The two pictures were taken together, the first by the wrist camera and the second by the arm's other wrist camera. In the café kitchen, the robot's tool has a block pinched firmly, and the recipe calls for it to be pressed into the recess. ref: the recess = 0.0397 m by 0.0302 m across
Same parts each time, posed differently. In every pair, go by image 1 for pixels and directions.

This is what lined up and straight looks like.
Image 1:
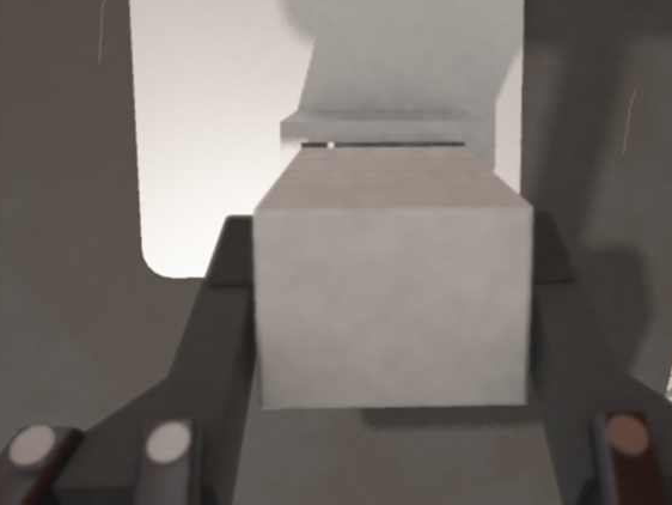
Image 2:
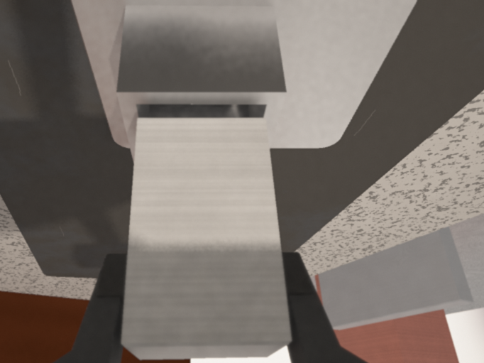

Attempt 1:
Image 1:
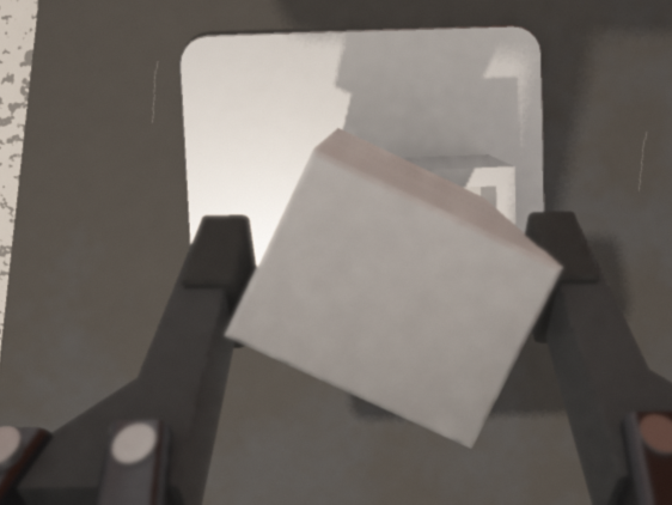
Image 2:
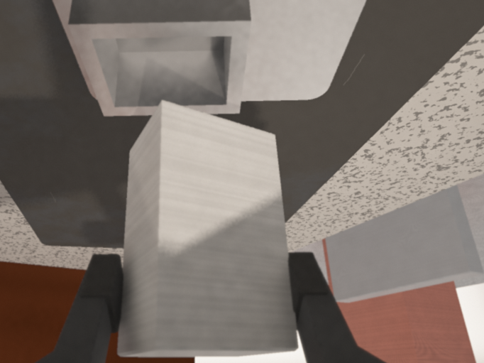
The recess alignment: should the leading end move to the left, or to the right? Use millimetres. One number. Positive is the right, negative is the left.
10.7
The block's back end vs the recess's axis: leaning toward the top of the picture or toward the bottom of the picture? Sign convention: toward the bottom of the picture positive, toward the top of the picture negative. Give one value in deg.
0
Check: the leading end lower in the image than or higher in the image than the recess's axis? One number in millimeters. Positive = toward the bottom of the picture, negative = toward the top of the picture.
-10.7
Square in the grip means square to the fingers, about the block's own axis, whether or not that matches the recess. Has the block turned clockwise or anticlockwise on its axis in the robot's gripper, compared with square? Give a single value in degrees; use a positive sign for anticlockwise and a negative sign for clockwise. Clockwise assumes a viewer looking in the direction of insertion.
-26
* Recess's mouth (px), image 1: (423, 245)
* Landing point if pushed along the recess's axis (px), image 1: (383, 205)
